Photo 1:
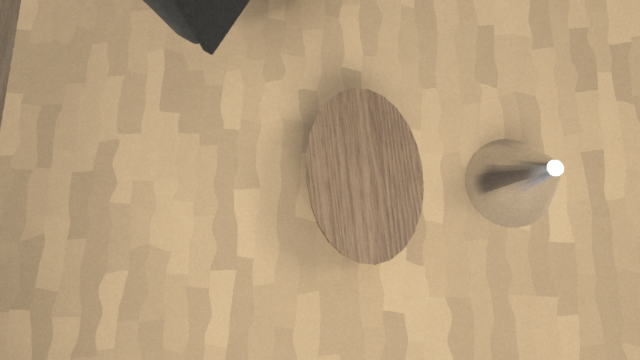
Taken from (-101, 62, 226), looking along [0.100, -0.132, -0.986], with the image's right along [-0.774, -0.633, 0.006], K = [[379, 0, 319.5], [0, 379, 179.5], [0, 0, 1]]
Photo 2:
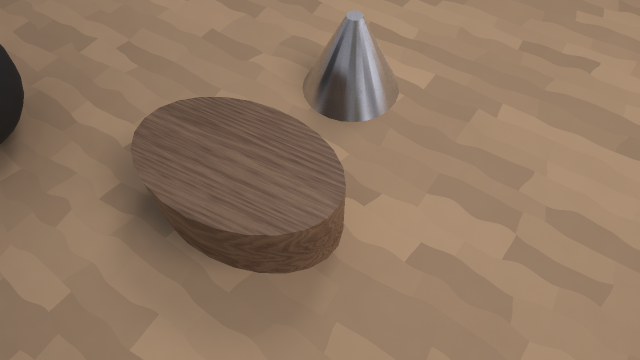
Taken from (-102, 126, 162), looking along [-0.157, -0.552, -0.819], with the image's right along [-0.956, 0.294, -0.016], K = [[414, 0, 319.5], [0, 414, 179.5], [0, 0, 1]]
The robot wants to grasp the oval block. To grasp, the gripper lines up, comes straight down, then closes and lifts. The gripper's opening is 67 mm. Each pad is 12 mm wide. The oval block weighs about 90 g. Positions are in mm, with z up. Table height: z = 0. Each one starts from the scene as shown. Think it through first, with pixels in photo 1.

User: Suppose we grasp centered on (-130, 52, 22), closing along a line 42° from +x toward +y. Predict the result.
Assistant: Open fingertips: (307, 267) and (434, 260)
Their height above the table: 22 mm
Way in: clear.
The fingers overlap it by 12 mm from their tips.
They only catch its edge, so the first finger pushes it aside.
Answer: A finger catches its edge, and pushes it aside.

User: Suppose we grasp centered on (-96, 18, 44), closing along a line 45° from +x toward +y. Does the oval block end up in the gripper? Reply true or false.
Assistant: Open fingertips: (297, 172) and (433, 159)
Their height above the table: 44 mm
Way in: clear.
Between the pads: nothing. They close 10 mm short of it.
Answer: false

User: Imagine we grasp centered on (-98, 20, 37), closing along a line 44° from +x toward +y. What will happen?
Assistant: Open fingertips: (298, 180) and (429, 169)
Their height above the table: 37 mm
Way in: clear.
Between the pads: nothing. They close 3 mm short of it.
Answer: The fingers miss it, and close on air.

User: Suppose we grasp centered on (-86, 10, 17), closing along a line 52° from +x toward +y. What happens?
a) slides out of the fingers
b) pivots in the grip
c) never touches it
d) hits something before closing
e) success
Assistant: Open fingertips: (297, 166) and (412, 142)
Their height above the table: 17 mm
Way in: clear.
The fingers overlap it by 17 mm from their tips.
Width at the pads: 59 mm
Once gripped, the pads press on it about 5° from head-on.
Weight: about 90 g
Center of mass: (360, 178), 14 mm horizontally from the middle of where it's gripped
The pads can hold that.
Answer: e

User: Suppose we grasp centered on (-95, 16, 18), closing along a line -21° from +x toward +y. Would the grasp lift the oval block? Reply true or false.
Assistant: Open fingertips: (329, 122) and (391, 224)
Their height above the table: 18 mm
Way in: a finger hits the oval block at (387, 229).
Answer: false
